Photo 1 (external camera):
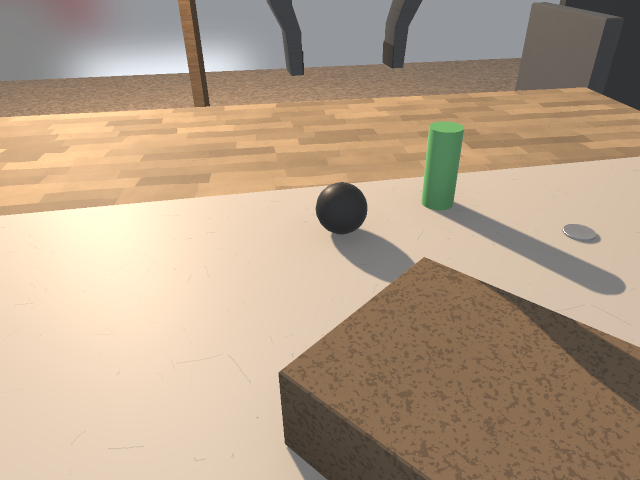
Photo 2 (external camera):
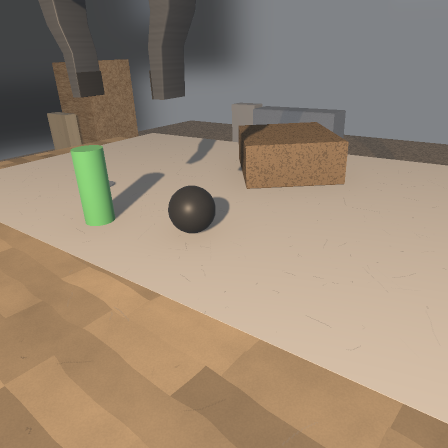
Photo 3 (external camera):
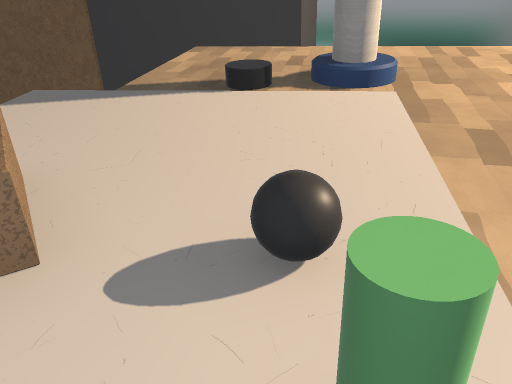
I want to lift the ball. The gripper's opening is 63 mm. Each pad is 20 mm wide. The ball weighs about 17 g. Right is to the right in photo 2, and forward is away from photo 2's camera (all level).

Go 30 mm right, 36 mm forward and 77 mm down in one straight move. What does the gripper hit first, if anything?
Nothing
